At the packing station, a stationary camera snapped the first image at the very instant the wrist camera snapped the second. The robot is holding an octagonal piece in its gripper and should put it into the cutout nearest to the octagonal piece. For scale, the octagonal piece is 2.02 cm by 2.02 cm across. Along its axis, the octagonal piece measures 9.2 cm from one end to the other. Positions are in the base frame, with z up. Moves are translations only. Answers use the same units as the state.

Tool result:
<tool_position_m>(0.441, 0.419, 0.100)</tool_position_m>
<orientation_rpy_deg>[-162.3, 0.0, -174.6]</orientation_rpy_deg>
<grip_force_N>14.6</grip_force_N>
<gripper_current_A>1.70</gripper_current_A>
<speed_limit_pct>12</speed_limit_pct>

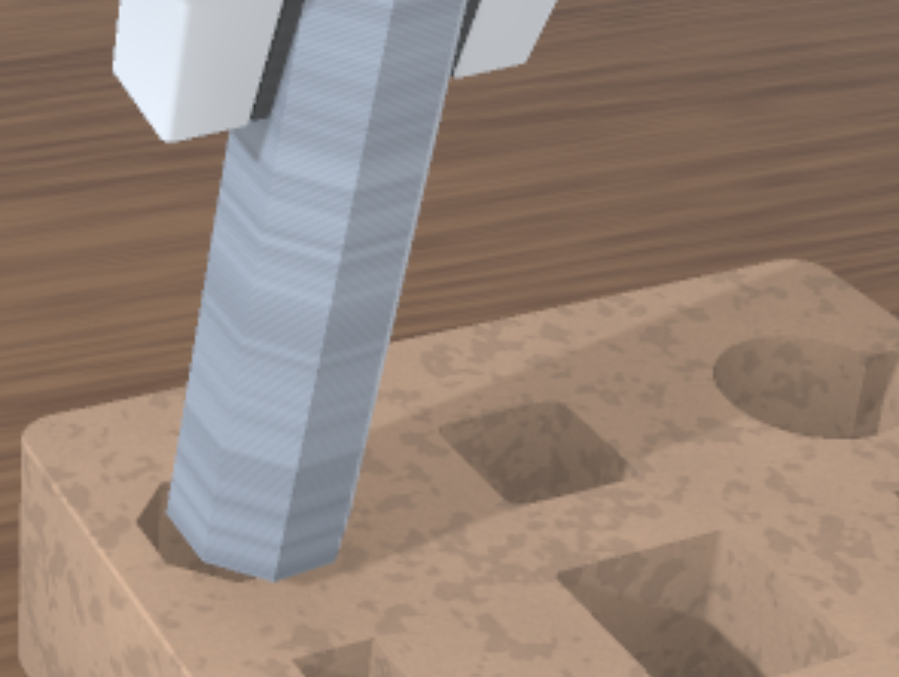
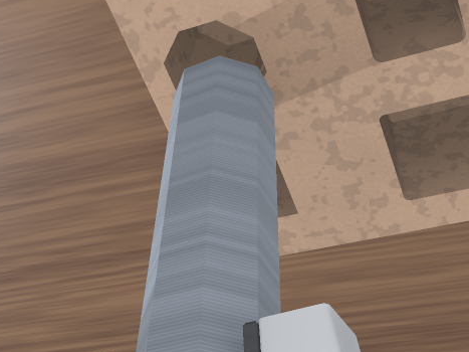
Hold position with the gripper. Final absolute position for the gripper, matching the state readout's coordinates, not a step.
(0.441, 0.419, 0.100)
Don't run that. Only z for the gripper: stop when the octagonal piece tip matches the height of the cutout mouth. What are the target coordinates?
(0.441, 0.419, 0.096)
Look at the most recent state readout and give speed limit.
12%
